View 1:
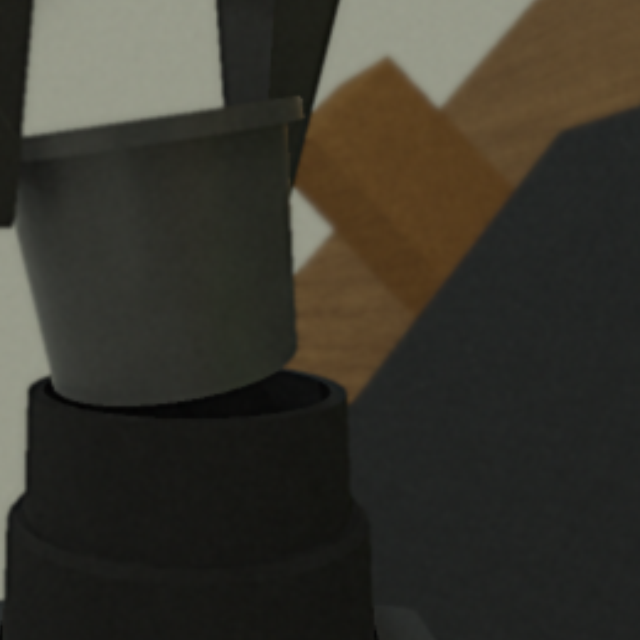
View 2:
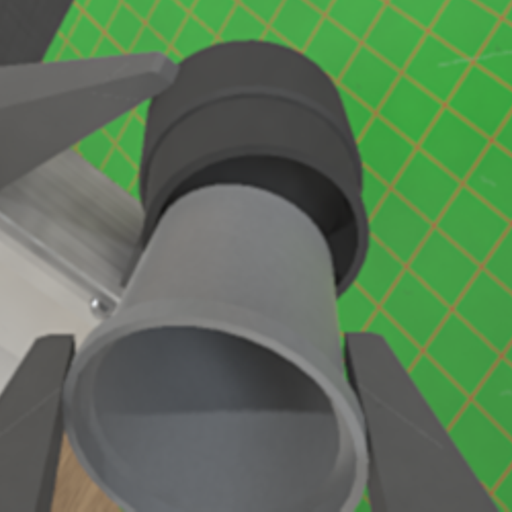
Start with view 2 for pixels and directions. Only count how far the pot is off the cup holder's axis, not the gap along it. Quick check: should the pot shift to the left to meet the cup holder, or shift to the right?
It should shift to the right.
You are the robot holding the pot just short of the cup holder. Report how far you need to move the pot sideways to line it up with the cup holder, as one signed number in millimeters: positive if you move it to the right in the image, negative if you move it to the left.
+2 mm
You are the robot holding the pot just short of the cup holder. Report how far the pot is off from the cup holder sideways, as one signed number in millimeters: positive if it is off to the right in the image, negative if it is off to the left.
-2 mm
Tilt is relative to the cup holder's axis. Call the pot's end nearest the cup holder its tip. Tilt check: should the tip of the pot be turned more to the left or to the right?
left
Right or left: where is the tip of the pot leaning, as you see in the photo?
right
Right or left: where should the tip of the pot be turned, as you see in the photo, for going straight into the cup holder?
left
